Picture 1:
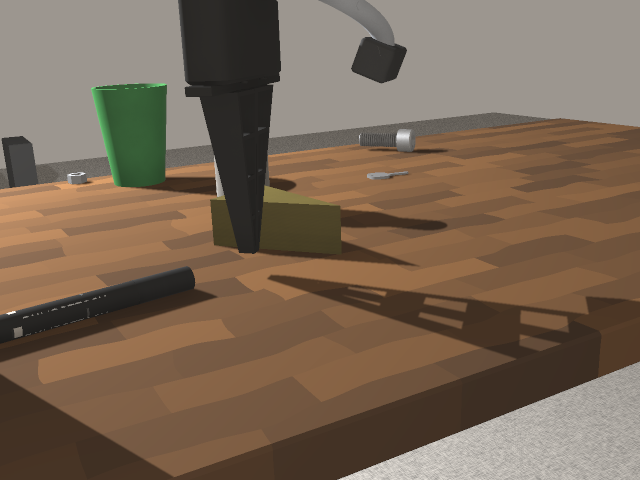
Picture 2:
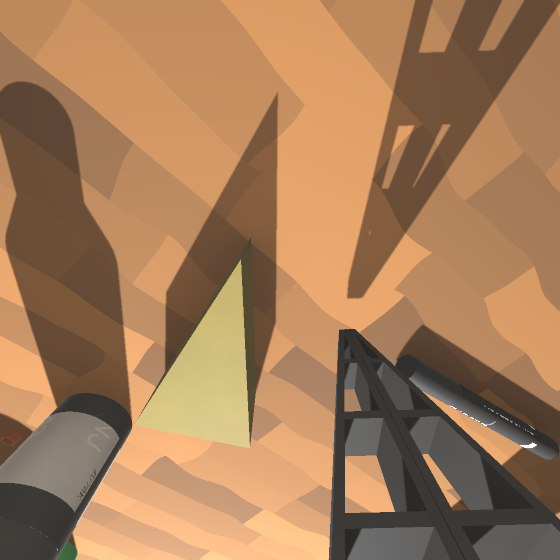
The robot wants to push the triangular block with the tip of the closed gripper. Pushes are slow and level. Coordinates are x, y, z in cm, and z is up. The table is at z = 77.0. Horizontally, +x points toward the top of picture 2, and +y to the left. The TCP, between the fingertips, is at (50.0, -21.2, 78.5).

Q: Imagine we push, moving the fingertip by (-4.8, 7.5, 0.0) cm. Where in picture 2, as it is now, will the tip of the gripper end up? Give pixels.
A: (220, 403)

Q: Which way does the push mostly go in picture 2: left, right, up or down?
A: left

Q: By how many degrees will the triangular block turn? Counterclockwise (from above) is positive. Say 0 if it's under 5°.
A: -33
